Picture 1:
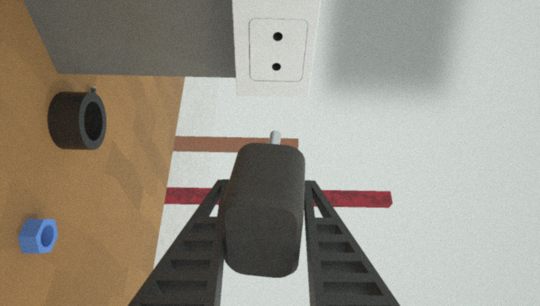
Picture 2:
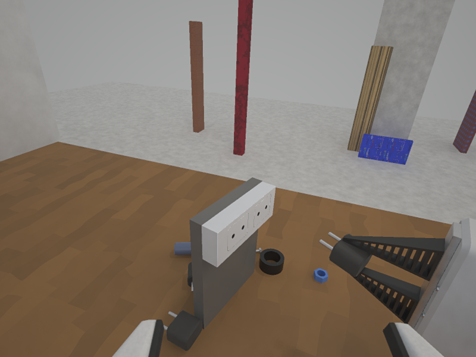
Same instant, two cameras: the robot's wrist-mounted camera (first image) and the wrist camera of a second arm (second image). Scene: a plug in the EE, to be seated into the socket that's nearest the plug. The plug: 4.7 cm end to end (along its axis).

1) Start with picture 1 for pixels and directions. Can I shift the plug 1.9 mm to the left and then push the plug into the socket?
Not yet. That move goes the wrong way. Tilt the plug's tail end 5 degrees to the right and 11 degrees further from the camera, pivoting on its leading end. Shift the plug 1.9 mm to the right. Then push it straight in.

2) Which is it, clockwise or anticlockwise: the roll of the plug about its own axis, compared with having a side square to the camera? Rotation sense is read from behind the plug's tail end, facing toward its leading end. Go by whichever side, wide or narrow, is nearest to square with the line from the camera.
Anticlockwise

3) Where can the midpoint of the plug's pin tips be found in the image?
(274, 153)

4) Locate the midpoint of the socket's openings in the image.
(277, 52)

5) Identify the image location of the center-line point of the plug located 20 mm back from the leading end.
(269, 185)

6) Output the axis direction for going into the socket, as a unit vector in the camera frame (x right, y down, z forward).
[0.00, -0.72, 0.69]

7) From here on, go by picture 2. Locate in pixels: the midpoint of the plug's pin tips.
(324, 236)

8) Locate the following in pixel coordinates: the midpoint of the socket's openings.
(262, 210)

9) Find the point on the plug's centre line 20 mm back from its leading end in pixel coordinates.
(340, 247)

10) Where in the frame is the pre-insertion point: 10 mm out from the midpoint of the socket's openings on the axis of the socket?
(269, 213)

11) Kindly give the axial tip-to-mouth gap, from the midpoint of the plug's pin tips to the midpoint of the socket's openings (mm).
79.5

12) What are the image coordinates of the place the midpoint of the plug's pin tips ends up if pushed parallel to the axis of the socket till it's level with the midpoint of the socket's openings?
(262, 211)

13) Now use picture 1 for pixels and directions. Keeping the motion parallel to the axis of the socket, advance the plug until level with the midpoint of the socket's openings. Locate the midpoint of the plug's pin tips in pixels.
(273, 51)
